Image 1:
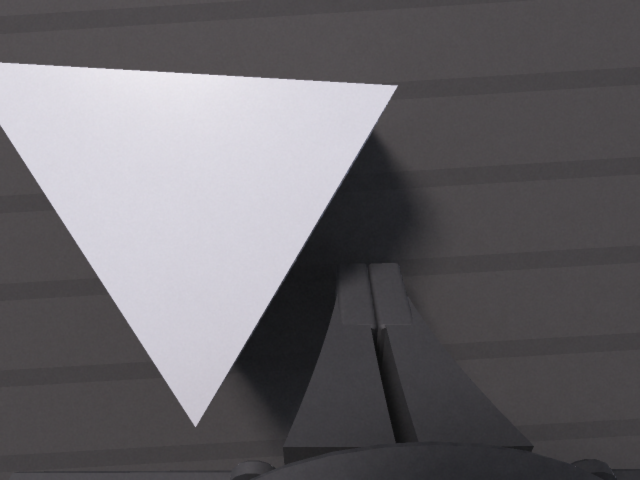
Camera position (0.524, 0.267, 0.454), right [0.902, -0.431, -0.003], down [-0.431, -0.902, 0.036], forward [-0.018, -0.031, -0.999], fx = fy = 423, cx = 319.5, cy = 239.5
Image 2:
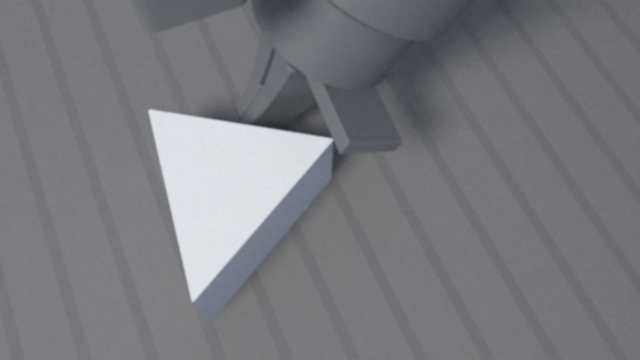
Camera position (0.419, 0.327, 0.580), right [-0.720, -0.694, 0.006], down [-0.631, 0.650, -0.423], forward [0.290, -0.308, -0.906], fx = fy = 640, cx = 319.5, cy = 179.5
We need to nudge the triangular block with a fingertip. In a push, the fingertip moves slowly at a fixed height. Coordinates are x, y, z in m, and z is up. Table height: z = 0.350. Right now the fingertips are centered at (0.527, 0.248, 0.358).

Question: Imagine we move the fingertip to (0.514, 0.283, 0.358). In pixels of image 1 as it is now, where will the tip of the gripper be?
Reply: (250, 180)

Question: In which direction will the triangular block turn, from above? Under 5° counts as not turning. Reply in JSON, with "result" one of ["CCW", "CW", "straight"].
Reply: {"result": "CCW"}

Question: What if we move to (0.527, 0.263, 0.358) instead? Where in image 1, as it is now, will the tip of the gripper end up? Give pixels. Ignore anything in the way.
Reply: (337, 236)
